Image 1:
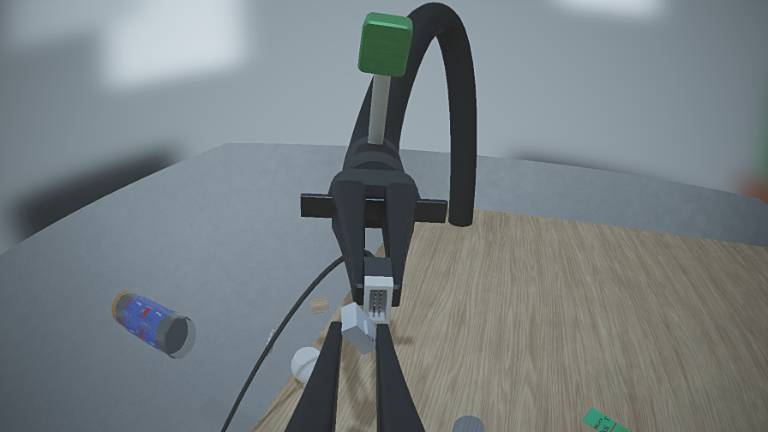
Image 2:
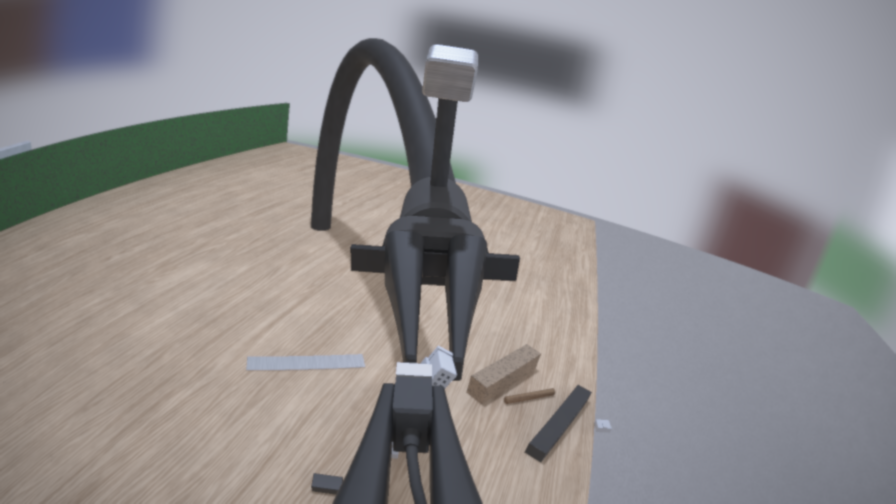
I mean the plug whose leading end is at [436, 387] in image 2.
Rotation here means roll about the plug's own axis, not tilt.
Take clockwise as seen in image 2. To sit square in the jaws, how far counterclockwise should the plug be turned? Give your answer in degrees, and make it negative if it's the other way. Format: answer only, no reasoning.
+32
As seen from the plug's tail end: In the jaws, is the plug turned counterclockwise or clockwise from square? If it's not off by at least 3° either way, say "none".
Counterclockwise
